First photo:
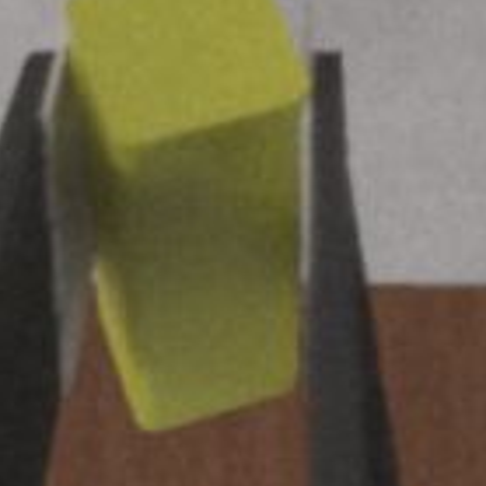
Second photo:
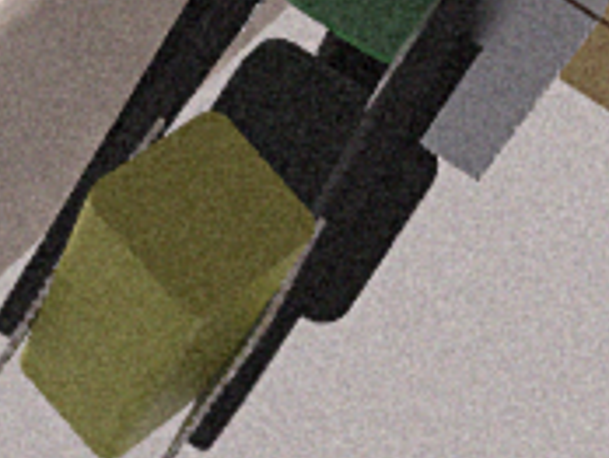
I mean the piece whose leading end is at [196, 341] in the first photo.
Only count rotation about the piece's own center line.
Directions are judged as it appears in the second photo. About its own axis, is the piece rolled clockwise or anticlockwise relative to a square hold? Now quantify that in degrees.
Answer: 20 degrees clockwise
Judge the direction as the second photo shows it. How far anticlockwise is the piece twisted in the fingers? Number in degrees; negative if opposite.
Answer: -20
